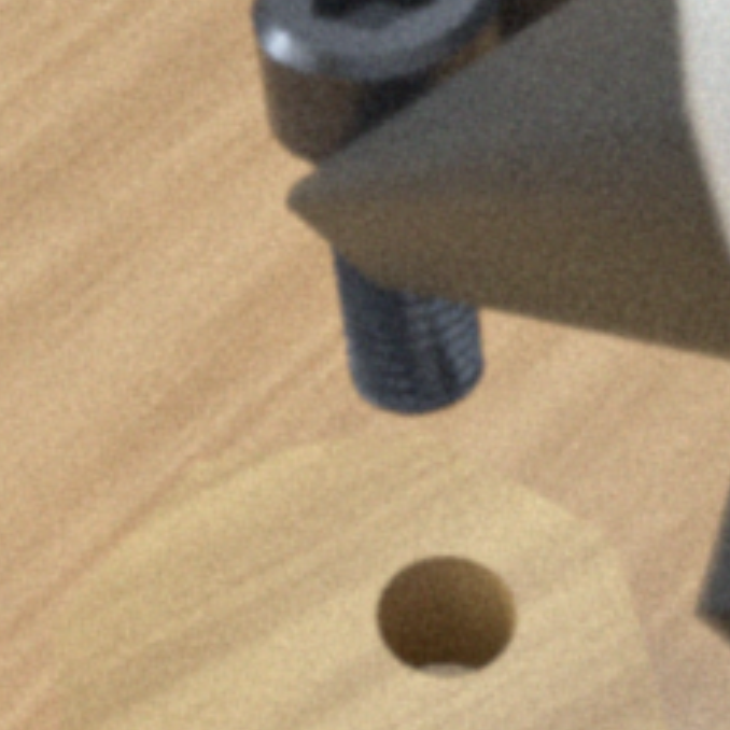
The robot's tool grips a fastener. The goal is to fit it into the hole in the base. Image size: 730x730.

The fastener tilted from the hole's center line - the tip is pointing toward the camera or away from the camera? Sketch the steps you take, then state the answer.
If it were straight, the fastener would be seen about 38° from end-on
It's seen about 45° from end-on
Its top leans 45 - 38 = 7° away from the camera, so its tip points toward the camera
So: Toward
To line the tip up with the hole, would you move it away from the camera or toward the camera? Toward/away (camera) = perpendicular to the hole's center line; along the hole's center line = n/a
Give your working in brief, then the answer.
Tip at (416, 370), hole at (446, 615)
Gap along the axis ≈ 31.1 mm
Pushed straight in, it lands at (418, 605)
Its miss has a component of 9.9 px away from the camera
Scale that way ≈ 10.58 px/mm
Offset = 9.9 / 10.58 = 0.9 mm
So: Toward
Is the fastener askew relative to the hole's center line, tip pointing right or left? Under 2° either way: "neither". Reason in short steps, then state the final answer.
Tip at (416, 370)
30 mm back along its center line: (377, 34)
If it were straight, that would be at (415, 70)
The difference has a component of 38.7 px left
At about 16.06 px/mm, that's 38.7 / 16.06 = 2.4 mm
Its top leans asin(2.4 / 30) = 5° that way, so its tip points right
So: Right
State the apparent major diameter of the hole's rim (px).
142 px
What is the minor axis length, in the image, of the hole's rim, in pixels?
122 px
